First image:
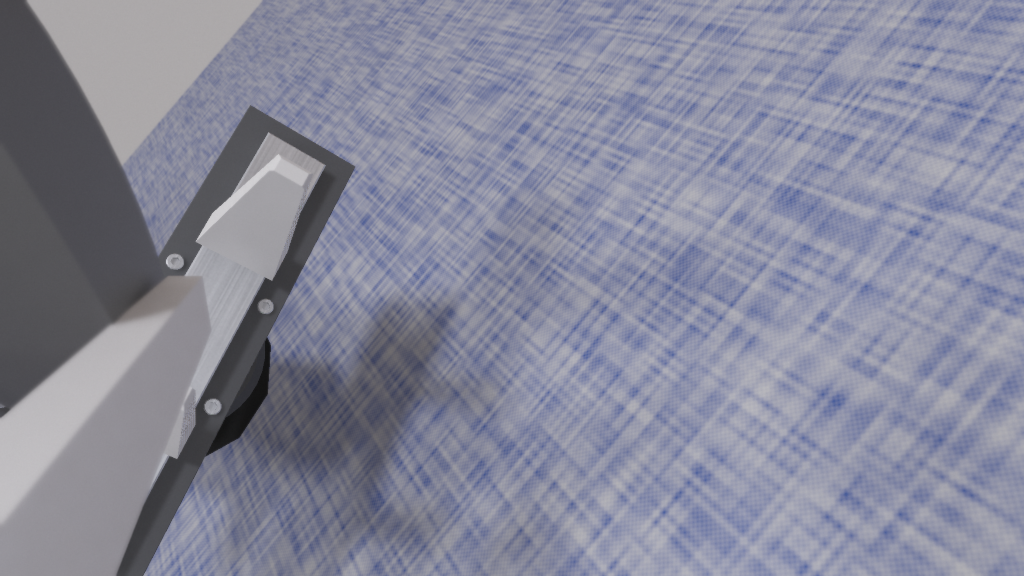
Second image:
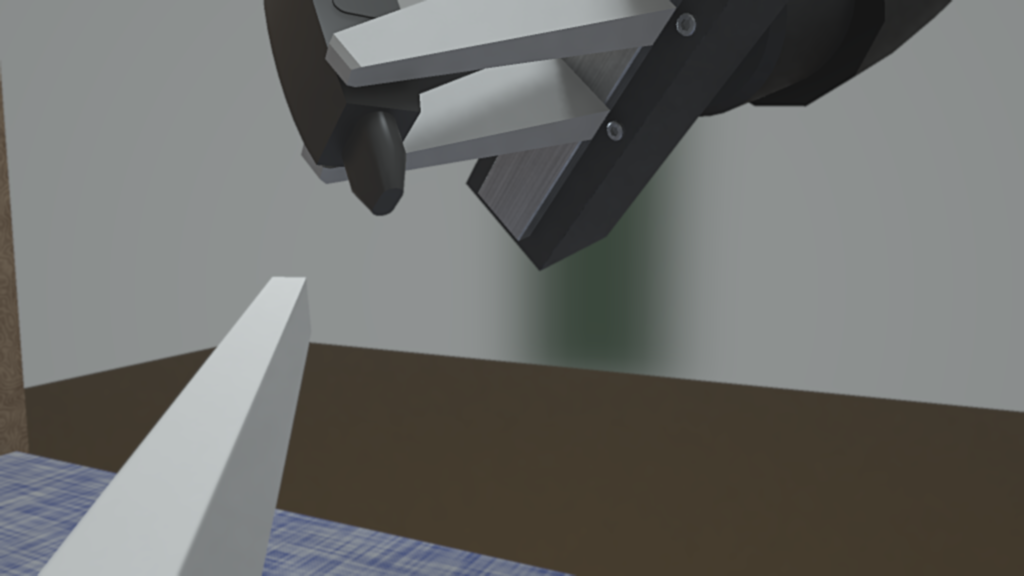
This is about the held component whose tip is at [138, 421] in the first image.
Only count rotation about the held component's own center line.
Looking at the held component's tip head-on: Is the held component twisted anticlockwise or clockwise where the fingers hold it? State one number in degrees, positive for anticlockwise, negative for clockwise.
-6

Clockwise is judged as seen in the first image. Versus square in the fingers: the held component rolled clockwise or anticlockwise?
anticlockwise

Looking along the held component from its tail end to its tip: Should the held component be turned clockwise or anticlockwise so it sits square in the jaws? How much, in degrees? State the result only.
6 deg clockwise

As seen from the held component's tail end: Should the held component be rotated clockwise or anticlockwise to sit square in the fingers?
clockwise
